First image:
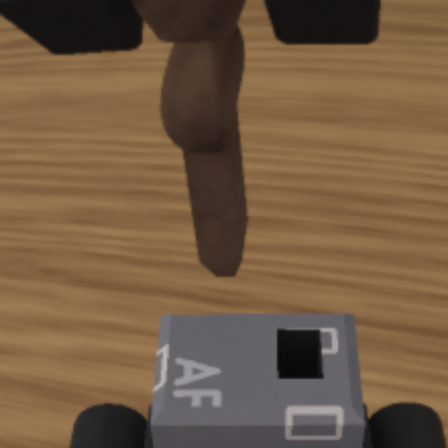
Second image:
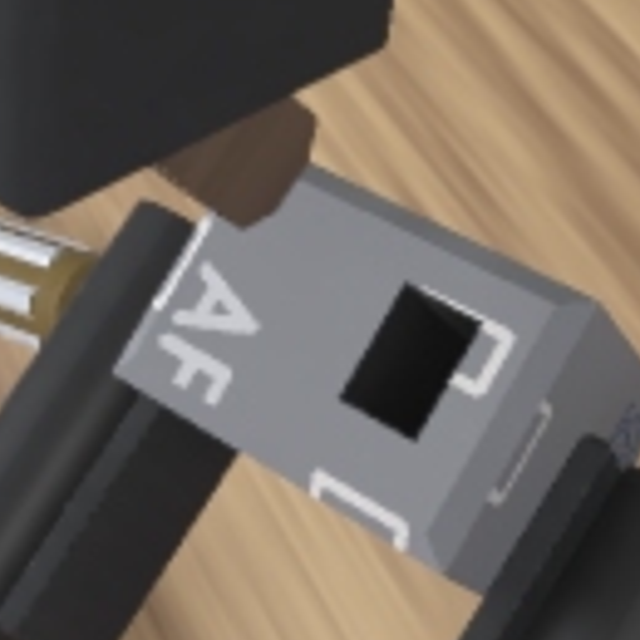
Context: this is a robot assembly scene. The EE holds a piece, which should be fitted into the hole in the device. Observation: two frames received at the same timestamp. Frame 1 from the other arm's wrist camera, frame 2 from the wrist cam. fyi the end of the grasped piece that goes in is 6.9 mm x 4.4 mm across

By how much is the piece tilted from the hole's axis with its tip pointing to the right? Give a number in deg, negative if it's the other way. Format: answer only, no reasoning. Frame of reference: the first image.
4
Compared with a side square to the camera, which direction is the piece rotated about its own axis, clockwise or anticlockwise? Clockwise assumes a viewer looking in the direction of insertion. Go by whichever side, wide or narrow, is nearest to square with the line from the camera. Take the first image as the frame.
Clockwise
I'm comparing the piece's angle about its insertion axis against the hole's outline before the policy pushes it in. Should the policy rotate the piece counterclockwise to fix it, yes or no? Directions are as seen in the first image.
Yes.
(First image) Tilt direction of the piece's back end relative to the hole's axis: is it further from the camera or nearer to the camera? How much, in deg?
0 degrees
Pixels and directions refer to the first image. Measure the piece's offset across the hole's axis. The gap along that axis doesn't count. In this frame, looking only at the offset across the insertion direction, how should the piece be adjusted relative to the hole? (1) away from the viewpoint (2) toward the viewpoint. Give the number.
2
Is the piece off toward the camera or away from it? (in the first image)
away
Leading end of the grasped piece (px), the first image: x=227, y=266
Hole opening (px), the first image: x=299, y=353
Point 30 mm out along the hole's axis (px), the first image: x=310, y=123
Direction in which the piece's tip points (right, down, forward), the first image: [0.03, 0.60, 0.80]
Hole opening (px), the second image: x=410, y=361
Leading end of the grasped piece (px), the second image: x=277, y=180
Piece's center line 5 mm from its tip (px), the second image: x=238, y=147
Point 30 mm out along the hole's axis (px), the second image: x=206, y=189
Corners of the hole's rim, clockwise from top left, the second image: x=405, y=281, x=484, y=322, x=415, y=443, x=337, y=399
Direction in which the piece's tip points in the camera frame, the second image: [0.54, 0.38, 0.76]
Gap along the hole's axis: 9 mm
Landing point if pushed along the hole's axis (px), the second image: x=330, y=229
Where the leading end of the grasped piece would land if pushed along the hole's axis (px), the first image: x=229, y=325
